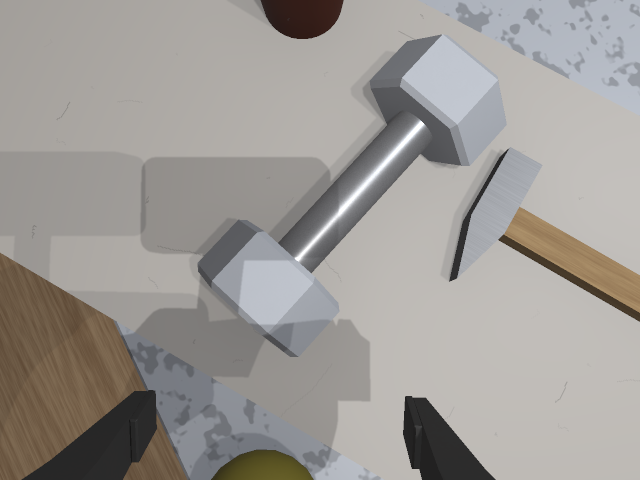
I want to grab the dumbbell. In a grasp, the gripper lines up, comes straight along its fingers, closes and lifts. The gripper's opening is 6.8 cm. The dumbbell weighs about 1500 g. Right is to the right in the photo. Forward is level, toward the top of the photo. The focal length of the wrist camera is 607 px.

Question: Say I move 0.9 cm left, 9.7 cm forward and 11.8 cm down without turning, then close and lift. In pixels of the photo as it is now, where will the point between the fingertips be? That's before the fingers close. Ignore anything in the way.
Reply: [279, 178]

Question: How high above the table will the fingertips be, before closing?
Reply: 6.0 cm

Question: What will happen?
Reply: The fingers miss it, and close on air.
